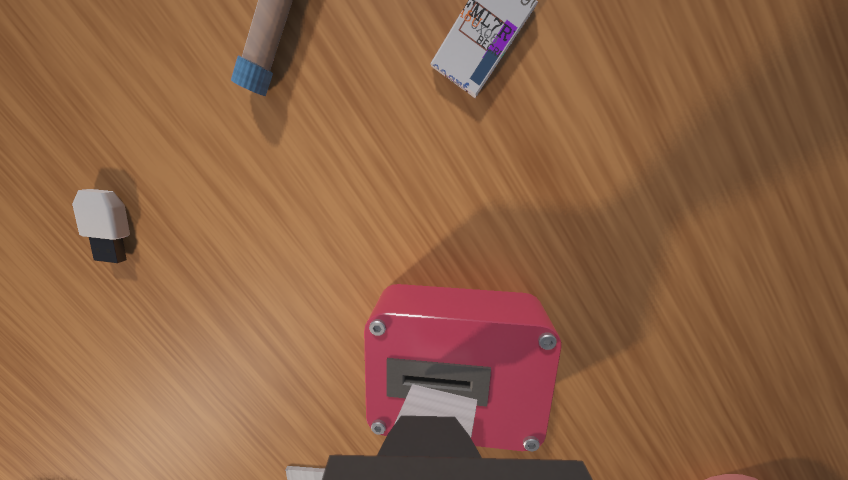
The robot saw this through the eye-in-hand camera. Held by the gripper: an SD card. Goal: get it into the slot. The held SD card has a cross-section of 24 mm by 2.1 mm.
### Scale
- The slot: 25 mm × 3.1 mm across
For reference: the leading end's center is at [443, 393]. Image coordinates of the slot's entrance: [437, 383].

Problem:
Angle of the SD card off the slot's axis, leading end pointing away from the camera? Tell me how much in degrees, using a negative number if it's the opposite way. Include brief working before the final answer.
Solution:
Leading end at [443, 393]
10 mm back along its center line: [437, 415]
If it were straight, that would be at [442, 415]
The difference has a component of 1.1 px further from the camera
At about 2.44 px/mm, that's 1.1 / 2.44 = 0.5 mm
Its rear end leans asin(0.5 / 10) = 3° that way, so its leading end points nearer to the camera
Final answer: -3

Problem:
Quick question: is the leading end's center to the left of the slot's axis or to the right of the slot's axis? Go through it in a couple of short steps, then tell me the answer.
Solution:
Leading end at [443, 393], slot at [437, 383]
Gap along the axis ≈ 5.1 mm
Pushed straight in, it lands at [444, 383]
Its miss has a component of 7.3 px to the right
Scale that way ≈ 2.66 px/mm
Offset = 7.3 / 2.66 = 2.7 mm
Final answer: right

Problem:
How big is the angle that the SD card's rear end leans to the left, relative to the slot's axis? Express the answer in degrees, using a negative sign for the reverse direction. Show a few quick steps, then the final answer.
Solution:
Leading end at [443, 393]
10 mm back along its center line: [437, 415]
If it were straight, that would be at [442, 415]
The difference has a component of 5.6 px to the left
At about 3.02 px/mm, that's 5.6 / 3.02 = 1.9 mm
Its rear end leans asin(1.9 / 10) = 11° that way, so its leading end points to the right
Final answer: 11
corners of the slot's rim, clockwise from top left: [404, 376], [470, 382], [470, 389], [404, 383]
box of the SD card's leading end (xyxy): [412, 383, 477, 404]
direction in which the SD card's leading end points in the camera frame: [0.28, -0.29, 0.91]
